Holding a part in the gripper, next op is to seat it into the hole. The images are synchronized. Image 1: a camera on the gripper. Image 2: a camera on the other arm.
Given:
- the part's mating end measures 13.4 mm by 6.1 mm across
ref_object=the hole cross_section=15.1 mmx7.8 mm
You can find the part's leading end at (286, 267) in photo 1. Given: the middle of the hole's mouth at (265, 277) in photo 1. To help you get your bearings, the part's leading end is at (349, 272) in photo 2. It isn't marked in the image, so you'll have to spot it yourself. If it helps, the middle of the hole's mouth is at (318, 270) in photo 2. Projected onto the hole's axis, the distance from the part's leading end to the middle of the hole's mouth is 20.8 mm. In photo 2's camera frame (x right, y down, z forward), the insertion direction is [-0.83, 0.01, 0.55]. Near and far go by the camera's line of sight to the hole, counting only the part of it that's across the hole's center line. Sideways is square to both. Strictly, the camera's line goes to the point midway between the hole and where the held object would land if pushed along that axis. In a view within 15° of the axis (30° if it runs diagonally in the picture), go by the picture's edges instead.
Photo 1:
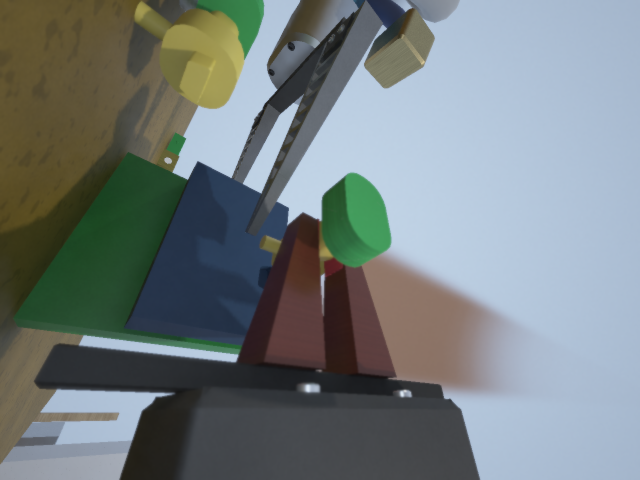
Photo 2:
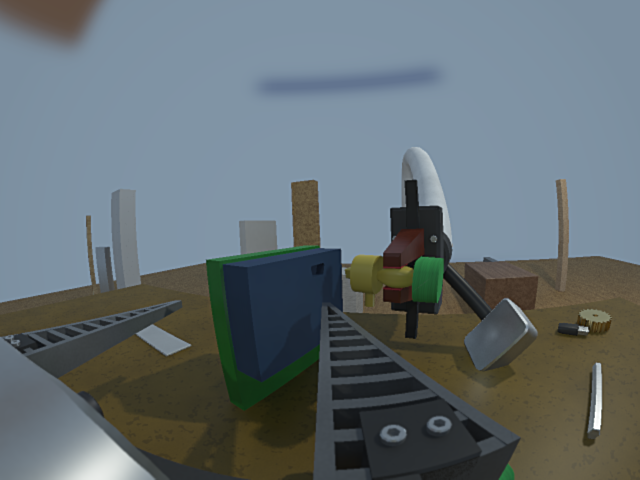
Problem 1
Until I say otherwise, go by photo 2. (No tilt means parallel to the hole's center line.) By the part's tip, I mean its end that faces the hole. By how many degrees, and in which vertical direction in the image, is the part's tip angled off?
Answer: 1.8° up

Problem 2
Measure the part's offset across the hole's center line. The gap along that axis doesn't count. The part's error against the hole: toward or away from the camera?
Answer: Away

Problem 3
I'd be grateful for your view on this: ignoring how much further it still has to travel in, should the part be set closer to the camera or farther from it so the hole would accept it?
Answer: closer
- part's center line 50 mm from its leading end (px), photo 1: (360, 214)
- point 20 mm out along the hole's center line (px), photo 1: (285, 263)
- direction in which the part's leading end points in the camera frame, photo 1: [-0.61, 0.44, 0.66]
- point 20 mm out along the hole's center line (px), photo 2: (346, 272)
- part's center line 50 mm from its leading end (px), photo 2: (433, 279)
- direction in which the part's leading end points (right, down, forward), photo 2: [-0.84, -0.03, 0.54]
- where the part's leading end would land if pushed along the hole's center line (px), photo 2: (320, 270)
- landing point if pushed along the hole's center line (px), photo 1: (264, 282)

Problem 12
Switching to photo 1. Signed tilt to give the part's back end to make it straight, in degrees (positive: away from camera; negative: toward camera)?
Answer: +1.9°
